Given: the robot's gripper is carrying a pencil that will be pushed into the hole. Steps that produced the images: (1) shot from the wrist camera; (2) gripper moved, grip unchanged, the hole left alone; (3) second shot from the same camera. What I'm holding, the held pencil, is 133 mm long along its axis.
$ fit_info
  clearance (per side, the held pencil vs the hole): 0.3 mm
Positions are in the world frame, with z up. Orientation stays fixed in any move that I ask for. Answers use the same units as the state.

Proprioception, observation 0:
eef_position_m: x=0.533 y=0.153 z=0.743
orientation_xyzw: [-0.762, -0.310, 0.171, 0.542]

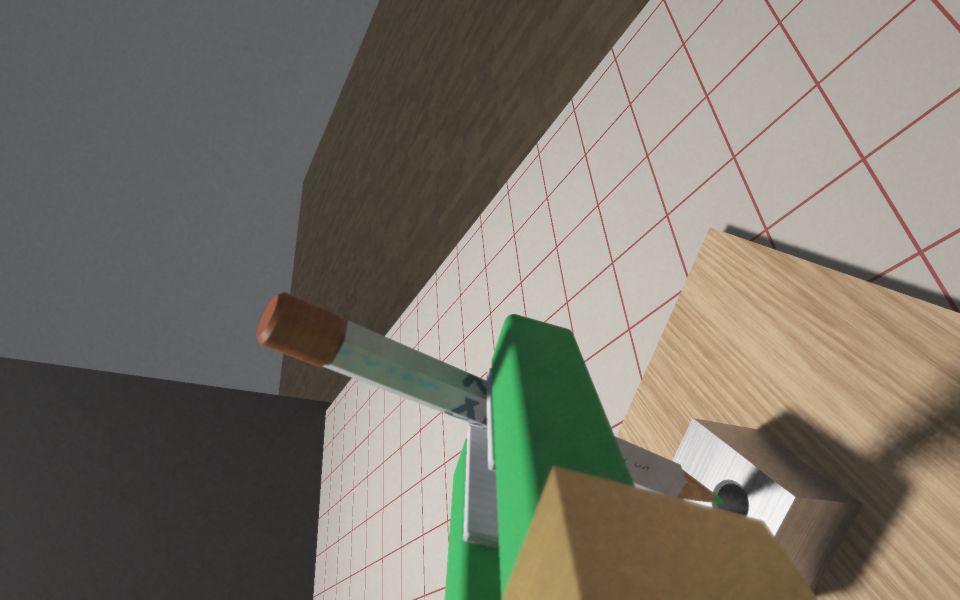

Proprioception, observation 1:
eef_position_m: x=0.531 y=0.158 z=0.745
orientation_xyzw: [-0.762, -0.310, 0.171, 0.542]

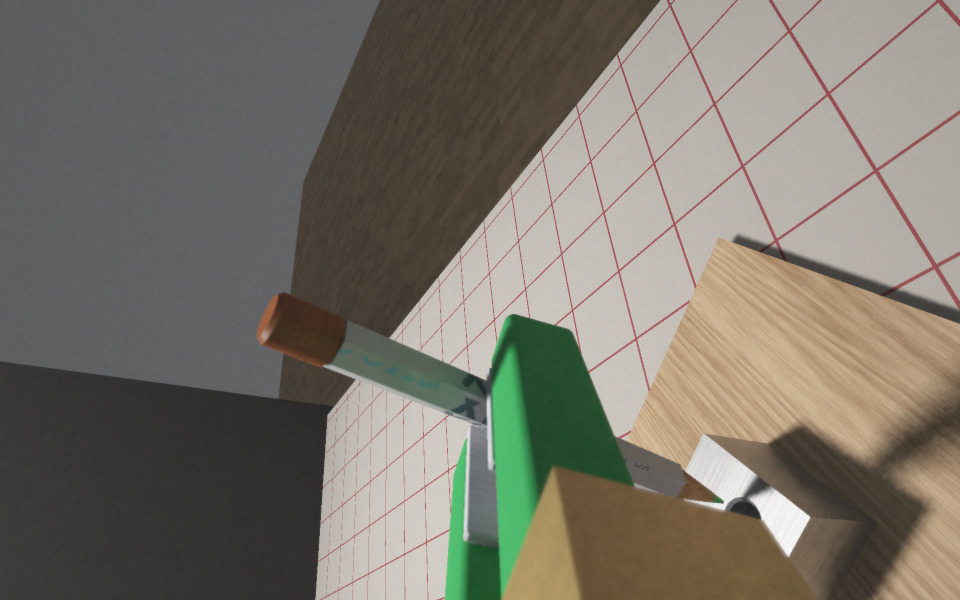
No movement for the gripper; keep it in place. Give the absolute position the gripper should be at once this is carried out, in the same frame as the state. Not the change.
x=0.531 y=0.158 z=0.745

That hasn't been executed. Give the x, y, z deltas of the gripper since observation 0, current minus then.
x=-0.002 y=0.005 z=0.002
